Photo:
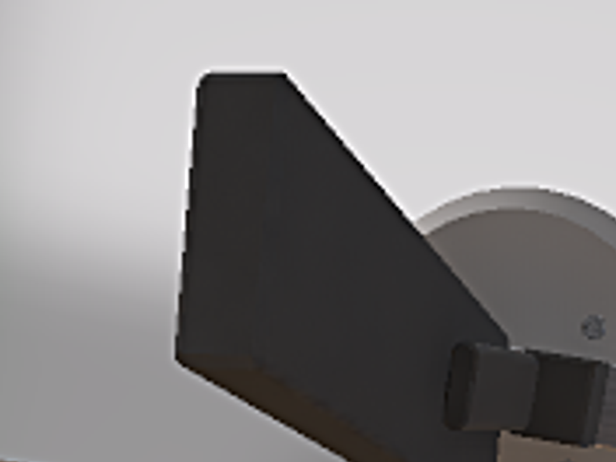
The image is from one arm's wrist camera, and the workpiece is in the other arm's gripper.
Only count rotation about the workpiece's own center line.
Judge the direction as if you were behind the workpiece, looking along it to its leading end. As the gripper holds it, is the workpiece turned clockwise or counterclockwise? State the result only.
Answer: Clockwise
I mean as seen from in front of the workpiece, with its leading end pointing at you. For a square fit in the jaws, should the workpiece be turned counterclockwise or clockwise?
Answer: Clockwise
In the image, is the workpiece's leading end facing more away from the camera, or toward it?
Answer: Toward
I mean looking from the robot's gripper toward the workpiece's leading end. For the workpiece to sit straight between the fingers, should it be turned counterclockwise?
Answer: Yes
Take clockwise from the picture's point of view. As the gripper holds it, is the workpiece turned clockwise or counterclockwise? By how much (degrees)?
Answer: Counterclockwise, 7°
